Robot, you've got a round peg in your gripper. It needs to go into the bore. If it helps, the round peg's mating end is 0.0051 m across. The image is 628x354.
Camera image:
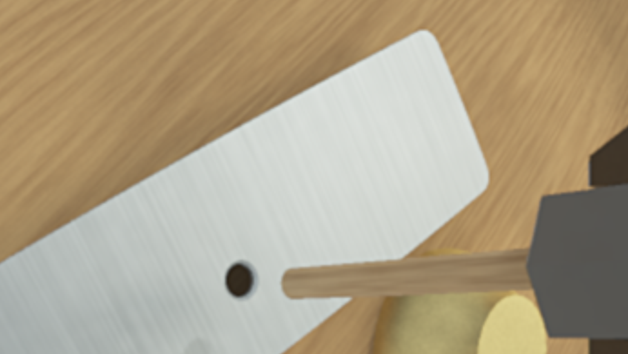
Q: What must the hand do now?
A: Tilt the round peg's rear end 2.9 deg toward the bottom of the picture and 5.3 deg nearer to the camera, pivoting on its tip. Shift the round peg 0.8 mm nearer to the camera. Then guide it straight in.
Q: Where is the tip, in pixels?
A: (292, 283)
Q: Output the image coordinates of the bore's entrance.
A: (241, 280)
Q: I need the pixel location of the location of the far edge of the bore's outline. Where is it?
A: (256, 280)
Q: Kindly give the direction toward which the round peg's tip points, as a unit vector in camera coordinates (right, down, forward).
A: [-0.57, 0.06, 0.82]
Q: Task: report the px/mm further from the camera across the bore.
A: 4.7
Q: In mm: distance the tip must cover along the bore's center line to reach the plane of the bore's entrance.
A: 14.1 mm
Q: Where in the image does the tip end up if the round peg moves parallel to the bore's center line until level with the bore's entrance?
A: (245, 282)
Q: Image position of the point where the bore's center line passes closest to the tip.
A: (288, 281)
